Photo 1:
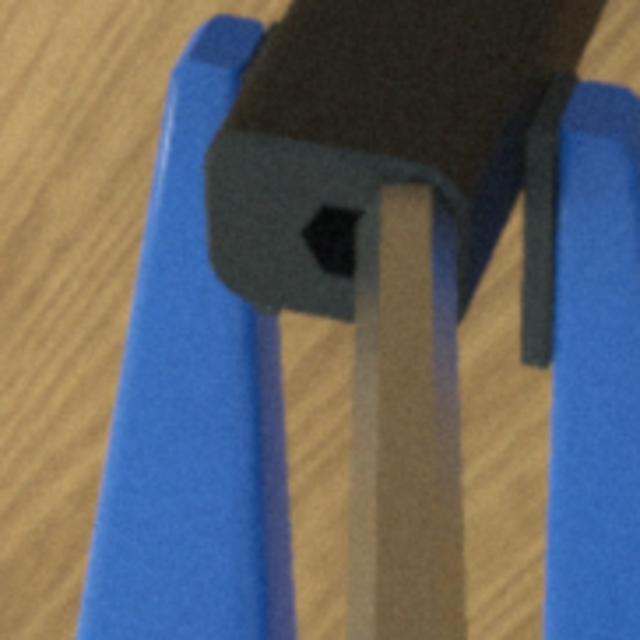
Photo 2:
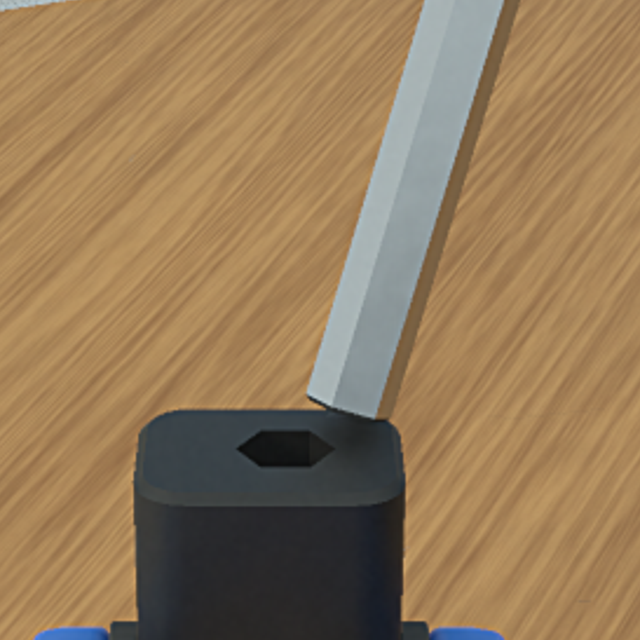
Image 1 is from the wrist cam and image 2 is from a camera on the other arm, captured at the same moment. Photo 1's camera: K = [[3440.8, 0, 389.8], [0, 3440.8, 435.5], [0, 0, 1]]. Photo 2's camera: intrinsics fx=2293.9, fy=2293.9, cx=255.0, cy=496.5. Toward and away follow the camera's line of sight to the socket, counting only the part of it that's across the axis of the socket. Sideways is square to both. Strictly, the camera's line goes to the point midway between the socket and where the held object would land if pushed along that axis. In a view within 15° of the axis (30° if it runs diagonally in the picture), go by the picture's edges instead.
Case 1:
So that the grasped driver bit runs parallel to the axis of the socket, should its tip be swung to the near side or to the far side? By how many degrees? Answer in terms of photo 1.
20° to the near side
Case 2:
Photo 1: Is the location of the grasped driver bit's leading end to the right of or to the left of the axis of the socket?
Right
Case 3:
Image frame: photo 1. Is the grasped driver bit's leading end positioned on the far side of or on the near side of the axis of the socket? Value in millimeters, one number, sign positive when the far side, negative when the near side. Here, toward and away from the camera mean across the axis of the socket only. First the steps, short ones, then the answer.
Photo 1: tip at (405, 221), socket at (348, 243)
Photo 2: tip at (347, 411), socket at (285, 448)
Let g be the gap along the axis, d the offset away from photo 1's camera, and s the offset to the right in photo 1
s ≈ 2.7 mm
In photo 1 it looks -3.0 mm out along the axis: 0.68 g + 0.74 d - 0.01 s = -3.0
In photo 2 it looks 2.6 mm out along the axis: 0.9 g - 0.4 d - 0.15 s = 2.6
Solving: g = 1.1 mm, d = -5.0 mm
=> -5.0
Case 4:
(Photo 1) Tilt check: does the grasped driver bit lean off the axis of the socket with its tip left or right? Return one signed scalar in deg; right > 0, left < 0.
-10
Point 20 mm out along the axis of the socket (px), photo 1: (249, 438)
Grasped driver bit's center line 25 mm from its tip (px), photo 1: (405, 393)
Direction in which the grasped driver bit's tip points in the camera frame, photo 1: [0.00, -0.46, 0.89]
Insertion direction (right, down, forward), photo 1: [0.30, -0.64, 0.71]
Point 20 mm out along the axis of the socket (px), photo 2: (286, 169)
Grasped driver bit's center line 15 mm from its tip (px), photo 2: (410, 204)
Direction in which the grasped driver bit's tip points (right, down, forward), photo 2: [-0.28, 0.94, 0.18]
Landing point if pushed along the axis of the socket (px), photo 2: (346, 425)
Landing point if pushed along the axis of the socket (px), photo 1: (410, 211)
